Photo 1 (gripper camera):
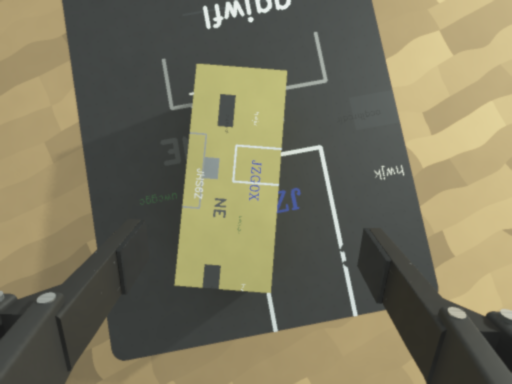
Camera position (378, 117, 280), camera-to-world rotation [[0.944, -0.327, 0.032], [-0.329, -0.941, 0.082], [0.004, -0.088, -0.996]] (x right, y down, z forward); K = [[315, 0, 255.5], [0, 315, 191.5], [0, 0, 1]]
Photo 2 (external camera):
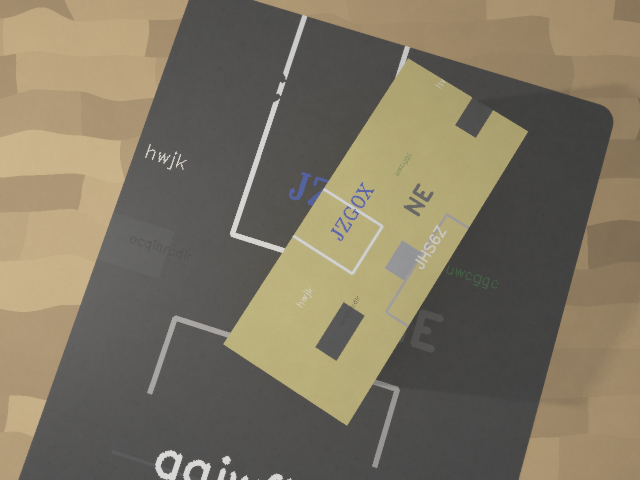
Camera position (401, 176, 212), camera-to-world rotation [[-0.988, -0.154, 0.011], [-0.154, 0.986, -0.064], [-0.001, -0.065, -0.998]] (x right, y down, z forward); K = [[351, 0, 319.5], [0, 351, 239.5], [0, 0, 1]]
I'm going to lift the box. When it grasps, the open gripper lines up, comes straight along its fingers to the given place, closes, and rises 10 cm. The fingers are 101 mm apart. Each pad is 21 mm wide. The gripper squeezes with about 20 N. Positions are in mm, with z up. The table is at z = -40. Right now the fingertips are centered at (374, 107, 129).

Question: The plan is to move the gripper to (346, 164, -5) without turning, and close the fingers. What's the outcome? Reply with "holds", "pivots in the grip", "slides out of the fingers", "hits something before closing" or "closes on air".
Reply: hits something before closing

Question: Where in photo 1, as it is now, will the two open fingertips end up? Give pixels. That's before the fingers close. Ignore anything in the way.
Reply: (149, 180) and (260, 184)

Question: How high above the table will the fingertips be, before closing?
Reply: 35 mm
